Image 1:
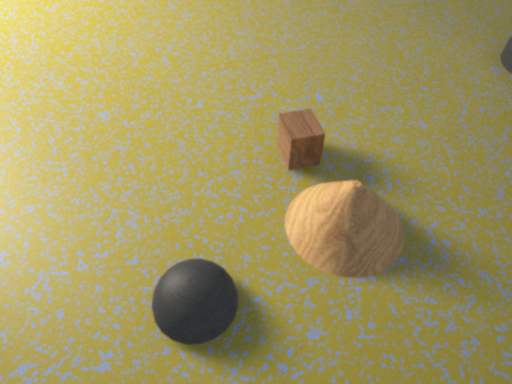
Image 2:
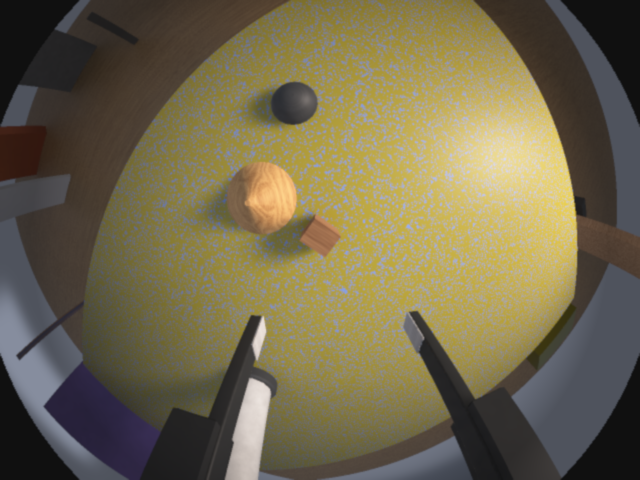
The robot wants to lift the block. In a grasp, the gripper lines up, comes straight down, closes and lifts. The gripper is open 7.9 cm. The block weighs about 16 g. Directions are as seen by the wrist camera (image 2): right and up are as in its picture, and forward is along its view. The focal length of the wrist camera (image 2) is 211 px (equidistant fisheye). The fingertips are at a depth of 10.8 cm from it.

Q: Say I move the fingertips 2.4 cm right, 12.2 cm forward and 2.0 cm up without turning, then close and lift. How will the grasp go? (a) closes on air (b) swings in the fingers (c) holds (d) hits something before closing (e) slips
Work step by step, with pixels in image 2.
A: Open fingertips: [314, 263] and [384, 262]
Their height above the table: 1.6 cm
Way in: clear.
Between the pads: nothing. They close 0.8 cm to the side of it.
Answer: a

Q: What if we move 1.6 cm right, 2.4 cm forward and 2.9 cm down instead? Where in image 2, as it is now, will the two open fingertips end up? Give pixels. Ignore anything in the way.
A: [298, 349] and [408, 342]

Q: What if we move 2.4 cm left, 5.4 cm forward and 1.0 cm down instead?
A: [254, 308] and [350, 308]

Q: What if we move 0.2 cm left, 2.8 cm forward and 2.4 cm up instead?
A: [271, 273] and [389, 271]

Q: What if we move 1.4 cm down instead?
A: [266, 345] and [402, 341]
